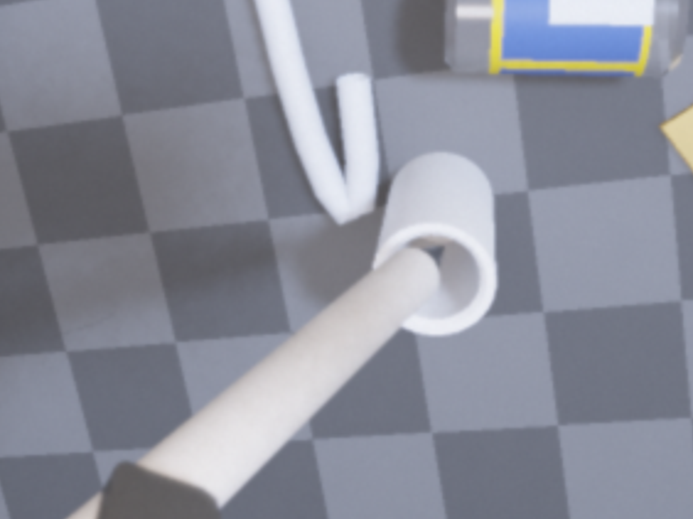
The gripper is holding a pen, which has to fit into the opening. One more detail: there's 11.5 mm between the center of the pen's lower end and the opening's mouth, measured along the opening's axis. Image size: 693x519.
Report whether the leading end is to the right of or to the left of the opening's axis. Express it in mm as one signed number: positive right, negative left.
1
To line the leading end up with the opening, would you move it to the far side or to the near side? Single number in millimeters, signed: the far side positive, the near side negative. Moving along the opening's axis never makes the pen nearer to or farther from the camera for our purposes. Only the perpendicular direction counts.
11
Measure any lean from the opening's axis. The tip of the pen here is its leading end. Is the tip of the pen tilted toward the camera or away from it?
away
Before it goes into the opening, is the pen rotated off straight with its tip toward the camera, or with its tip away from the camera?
It's rotated with its tip away from the camera.
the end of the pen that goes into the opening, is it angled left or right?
right
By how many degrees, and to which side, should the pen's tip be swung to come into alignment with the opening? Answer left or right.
17 degrees, left
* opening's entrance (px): [433, 280]
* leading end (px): [442, 247]
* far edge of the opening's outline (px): [429, 322]
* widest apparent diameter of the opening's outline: 95 px
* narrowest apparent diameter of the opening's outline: 85 px
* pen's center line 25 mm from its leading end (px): [384, 299]
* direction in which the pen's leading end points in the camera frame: [0.47, -0.21, 0.86]
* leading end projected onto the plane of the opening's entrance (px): [444, 220]
